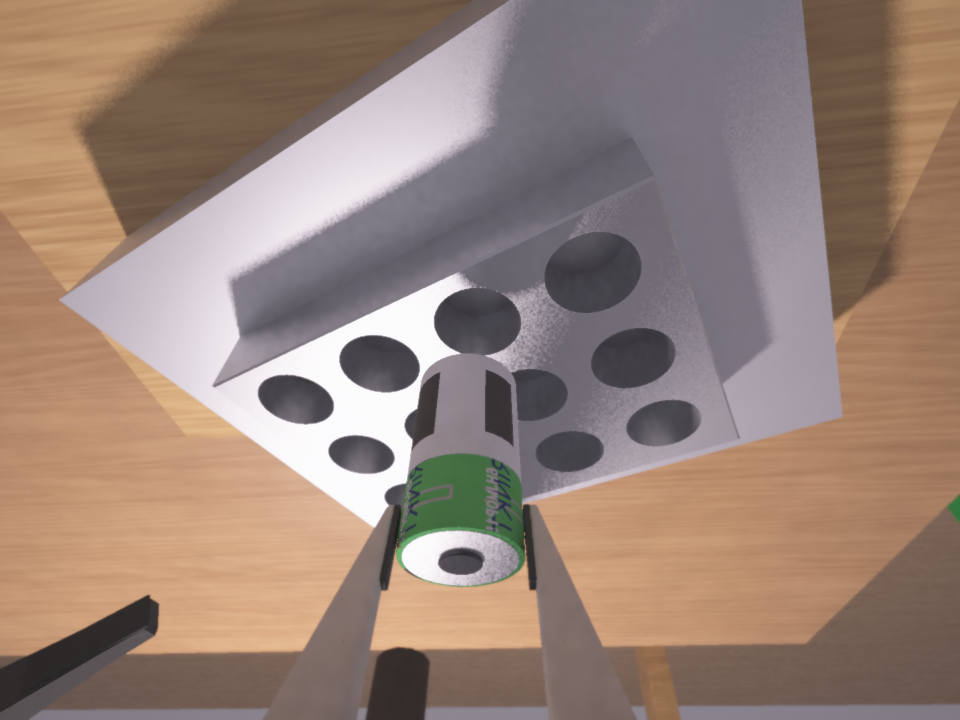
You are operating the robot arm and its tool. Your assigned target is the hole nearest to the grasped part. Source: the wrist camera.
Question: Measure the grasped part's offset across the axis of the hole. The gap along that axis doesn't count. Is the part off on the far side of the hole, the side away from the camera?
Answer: Yes
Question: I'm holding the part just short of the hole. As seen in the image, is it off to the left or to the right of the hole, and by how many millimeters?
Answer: To the left, 2.4 mm
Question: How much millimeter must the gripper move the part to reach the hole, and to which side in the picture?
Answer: 2.4 mm to the right
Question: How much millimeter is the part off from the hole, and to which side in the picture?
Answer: 2.4 mm to the left
